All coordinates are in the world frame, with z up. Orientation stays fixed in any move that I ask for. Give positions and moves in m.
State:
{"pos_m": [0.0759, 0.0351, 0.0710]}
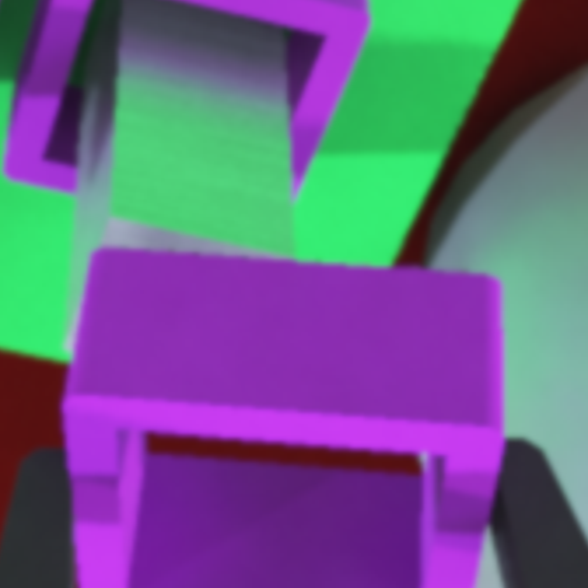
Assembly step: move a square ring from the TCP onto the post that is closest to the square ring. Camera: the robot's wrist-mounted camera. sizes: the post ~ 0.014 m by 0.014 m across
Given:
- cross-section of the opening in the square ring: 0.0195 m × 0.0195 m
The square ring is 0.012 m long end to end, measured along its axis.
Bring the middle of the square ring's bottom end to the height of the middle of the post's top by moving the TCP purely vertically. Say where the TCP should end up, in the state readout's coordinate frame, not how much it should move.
[0.0759, 0.0351, 0.0565]

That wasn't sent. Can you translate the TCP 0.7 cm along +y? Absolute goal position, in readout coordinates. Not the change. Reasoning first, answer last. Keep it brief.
Now at [0.0759, 0.0351, 0.0710]
Move by [0.0000, 0.0070, 0.0000]
x: 0.0759 + 0.0000 = 0.0759
y: 0.0351 + 0.0070 = 0.0421
z: 0.0710 + 0.0000 = 0.0710
Answer: [0.0759, 0.0421, 0.0710]
